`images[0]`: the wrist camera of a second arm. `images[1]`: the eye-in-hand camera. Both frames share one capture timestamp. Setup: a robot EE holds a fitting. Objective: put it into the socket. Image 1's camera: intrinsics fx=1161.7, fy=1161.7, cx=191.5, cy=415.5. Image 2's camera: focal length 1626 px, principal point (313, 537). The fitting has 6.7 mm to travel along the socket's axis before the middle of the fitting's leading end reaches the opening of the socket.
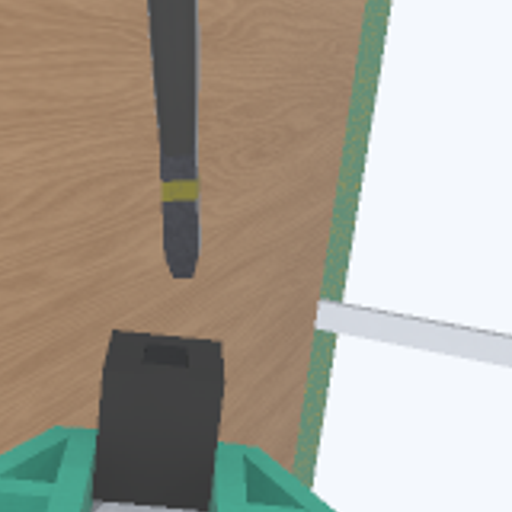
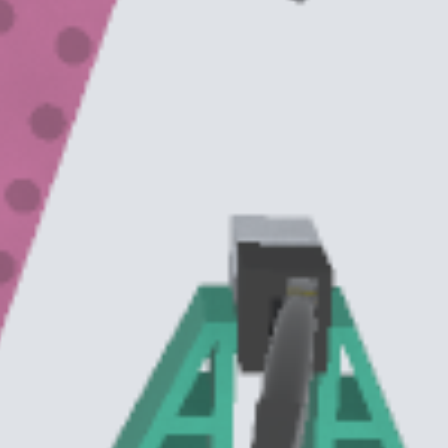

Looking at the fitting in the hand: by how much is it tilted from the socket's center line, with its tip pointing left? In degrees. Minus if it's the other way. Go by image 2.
-8
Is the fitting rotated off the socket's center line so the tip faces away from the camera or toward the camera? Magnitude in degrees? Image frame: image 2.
Away, 3°
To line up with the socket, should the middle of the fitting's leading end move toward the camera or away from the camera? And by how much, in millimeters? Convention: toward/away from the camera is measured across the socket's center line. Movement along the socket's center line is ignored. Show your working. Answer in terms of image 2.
Image 2: tip at (302, 295), socket at (286, 322)
Image 1: tip at (184, 275), socket at (165, 354)
Let g be the gap along the axis, d the offset away from image 2's camera, and s the offset to the right in image 2
s ≈ 2.8 mm
In image 2 it looks -2.6 mm out along the axis: 0.31 g + 0.95 d - 0.02 s = -2.6
In image 1 it looks 8.0 mm out along the axis: 0.96 g - 0.28 d + 0.1 s = 8.0
Solving: g = 6.6 mm, d = -4.8 mm
So: Away, 4.8 mm
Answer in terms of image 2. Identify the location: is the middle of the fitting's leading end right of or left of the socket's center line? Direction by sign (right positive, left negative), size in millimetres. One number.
2.8
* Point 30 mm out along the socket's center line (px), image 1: (199, 27)
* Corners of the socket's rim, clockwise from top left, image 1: (145, 343), (187, 347), (186, 367), (142, 362)
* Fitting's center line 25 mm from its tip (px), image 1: (173, 6)
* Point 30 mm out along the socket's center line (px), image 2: (310, 405)
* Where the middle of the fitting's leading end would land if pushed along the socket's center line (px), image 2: (296, 280)
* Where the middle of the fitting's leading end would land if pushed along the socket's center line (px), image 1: (177, 339)
